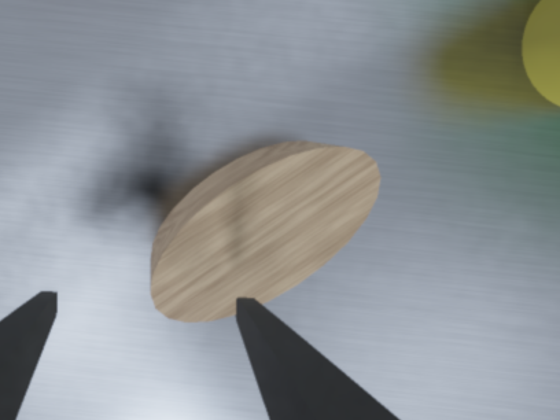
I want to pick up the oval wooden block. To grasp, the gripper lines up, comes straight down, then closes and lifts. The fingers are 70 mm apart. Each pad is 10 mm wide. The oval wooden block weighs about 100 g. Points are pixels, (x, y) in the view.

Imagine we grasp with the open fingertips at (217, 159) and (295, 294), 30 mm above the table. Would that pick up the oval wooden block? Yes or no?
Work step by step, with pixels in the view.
Way in: clear.
The fingers overlap it by 10 mm from their tips.
Width at the pads: 49 mm
Once gripped, the pads press on it head-on.
Weight: about 100 g
Center of mass: (250, 223), 1 mm horizontally from the middle of where it's gripped
The pads can hold that.
Answer: Yes
